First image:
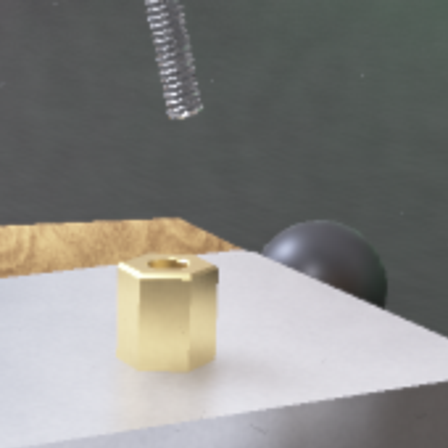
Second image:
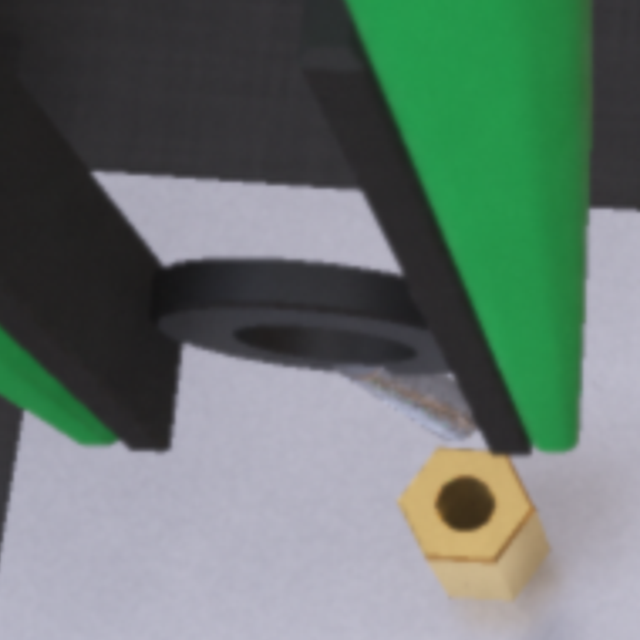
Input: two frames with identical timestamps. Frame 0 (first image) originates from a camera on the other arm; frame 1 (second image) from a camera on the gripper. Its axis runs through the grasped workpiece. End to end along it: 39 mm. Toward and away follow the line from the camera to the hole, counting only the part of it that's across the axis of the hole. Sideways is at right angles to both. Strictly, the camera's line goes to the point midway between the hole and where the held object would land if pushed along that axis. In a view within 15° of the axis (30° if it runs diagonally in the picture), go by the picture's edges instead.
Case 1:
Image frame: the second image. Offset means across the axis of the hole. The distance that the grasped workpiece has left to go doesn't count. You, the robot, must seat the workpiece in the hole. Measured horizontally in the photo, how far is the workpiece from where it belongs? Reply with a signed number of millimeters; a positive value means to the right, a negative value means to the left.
+2.1 mm
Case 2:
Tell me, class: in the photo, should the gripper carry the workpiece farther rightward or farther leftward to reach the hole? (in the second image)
It should carry it farther leftward.
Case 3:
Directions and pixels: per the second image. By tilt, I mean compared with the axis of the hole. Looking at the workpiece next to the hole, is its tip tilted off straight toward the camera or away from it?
Its tip is tilted off away from the camera.
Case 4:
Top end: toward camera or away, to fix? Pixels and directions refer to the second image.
away
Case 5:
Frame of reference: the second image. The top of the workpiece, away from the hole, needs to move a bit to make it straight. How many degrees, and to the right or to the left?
8° to the right
